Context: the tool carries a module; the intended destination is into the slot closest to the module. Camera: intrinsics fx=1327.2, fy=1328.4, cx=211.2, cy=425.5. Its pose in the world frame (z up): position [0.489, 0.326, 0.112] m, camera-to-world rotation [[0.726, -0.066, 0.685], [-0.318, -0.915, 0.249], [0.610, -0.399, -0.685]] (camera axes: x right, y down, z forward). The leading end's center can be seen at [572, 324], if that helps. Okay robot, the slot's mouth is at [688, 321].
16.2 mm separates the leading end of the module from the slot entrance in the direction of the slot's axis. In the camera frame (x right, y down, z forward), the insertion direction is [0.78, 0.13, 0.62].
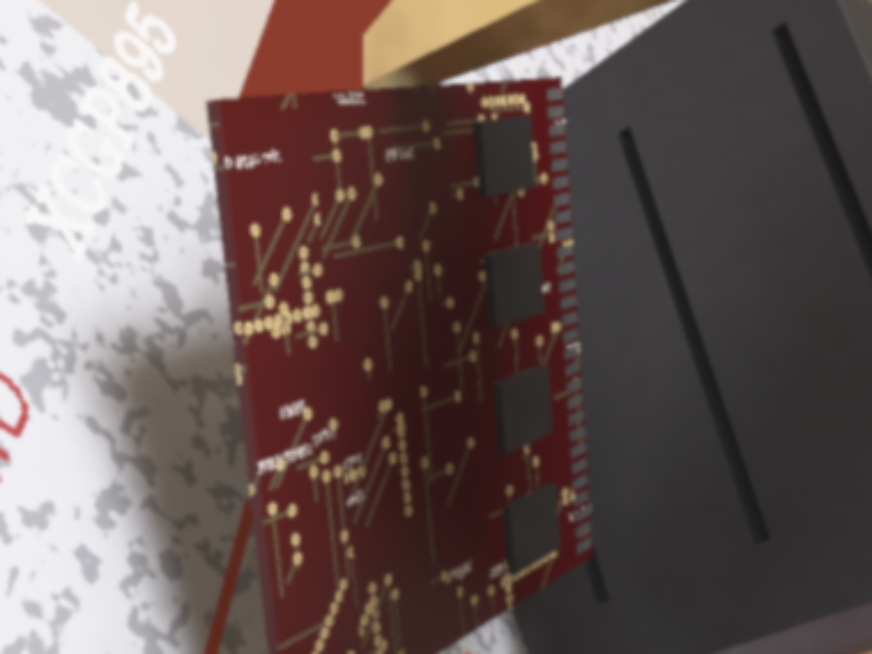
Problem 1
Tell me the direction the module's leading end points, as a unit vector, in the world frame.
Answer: [0.99, 0.17, 0.00]
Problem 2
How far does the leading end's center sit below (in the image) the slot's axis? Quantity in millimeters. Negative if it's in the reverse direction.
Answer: 4
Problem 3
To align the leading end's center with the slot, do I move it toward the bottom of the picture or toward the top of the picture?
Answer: Up
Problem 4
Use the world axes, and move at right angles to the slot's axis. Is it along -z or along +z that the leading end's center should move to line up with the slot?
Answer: +z
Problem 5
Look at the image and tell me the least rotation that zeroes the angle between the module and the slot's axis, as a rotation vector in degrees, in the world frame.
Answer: [0, 0, -22]
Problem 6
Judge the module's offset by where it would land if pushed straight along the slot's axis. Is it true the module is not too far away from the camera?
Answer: No
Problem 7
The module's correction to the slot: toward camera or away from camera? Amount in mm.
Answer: Toward camera, 4 mm.
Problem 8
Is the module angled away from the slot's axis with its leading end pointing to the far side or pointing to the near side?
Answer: Far side
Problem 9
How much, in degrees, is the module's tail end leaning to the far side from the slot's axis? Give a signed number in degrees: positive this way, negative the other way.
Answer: -14.9
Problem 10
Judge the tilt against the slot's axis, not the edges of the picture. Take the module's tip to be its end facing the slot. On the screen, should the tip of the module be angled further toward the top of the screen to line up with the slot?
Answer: No
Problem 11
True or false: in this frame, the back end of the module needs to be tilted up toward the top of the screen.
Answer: True
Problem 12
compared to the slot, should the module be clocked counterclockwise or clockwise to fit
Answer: counterclockwise
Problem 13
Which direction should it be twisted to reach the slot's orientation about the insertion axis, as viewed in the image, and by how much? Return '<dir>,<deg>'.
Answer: counterclockwise,26.7
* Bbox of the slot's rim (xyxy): [618, 129, 768, 540]
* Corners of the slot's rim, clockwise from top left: [618, 137], [630, 129], [768, 534], [753, 540]
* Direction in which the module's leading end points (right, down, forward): [0.66, -0.22, 0.72]
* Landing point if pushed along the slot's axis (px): [650, 346]
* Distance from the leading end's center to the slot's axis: 6 mm
